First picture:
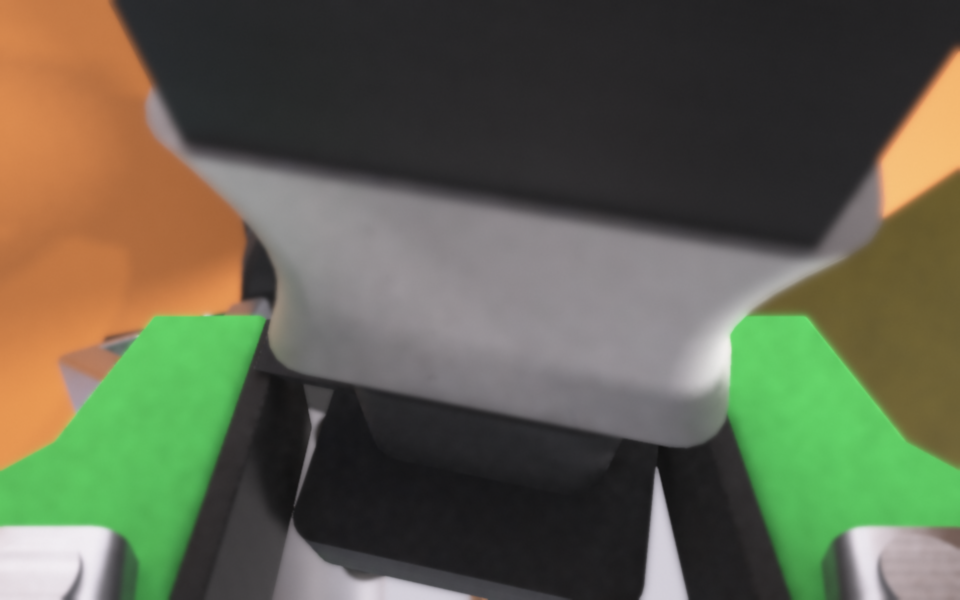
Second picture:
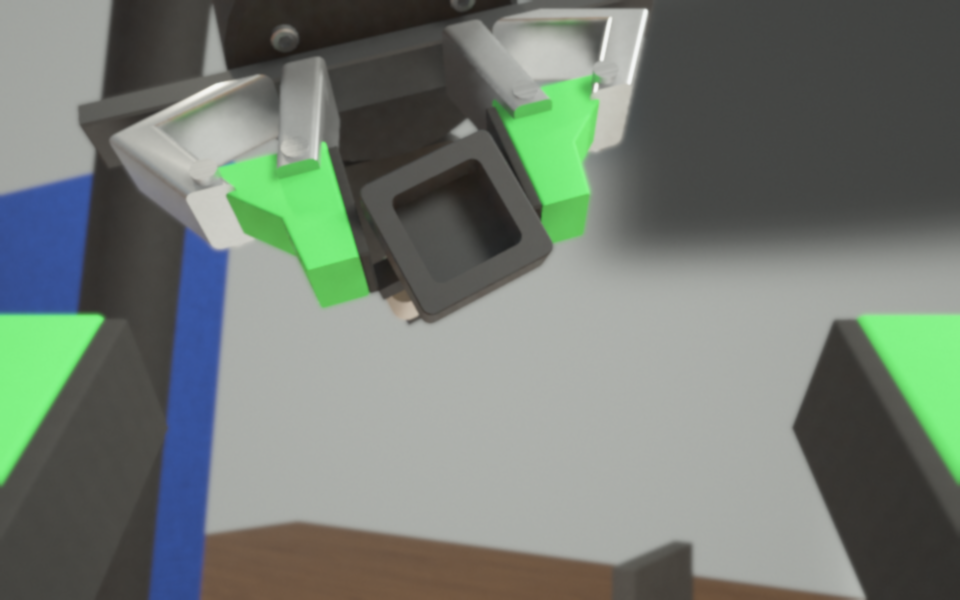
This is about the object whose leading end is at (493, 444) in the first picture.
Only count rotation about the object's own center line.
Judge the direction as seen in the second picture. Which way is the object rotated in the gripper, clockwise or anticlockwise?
anticlockwise
